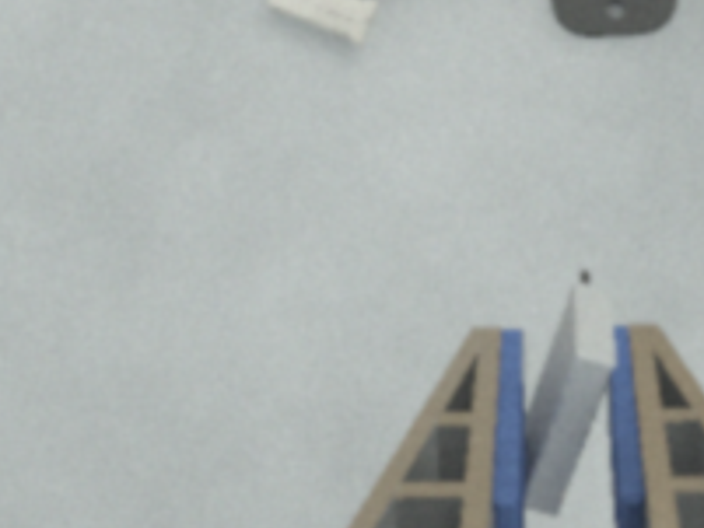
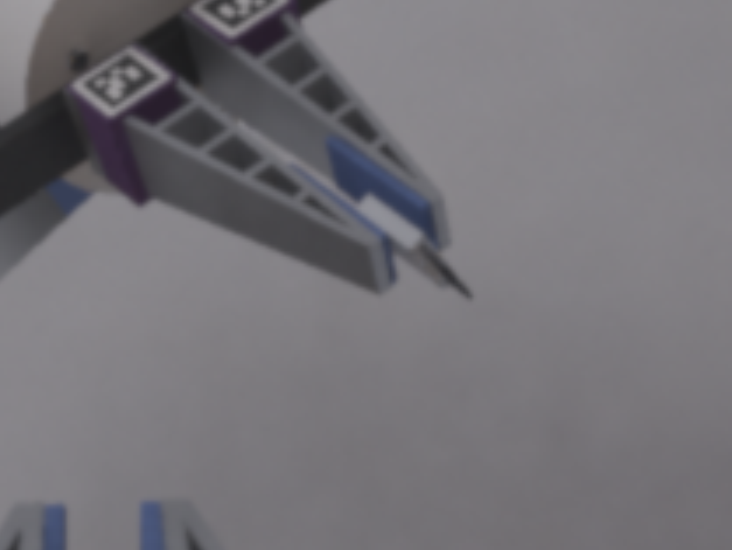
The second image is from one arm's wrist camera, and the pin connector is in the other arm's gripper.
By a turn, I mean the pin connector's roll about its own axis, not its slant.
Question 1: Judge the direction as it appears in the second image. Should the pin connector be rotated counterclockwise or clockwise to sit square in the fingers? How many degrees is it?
19° clockwise

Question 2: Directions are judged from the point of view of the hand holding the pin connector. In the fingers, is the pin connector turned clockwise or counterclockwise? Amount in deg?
19° clockwise

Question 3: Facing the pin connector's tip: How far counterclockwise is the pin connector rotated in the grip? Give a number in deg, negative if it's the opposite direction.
19
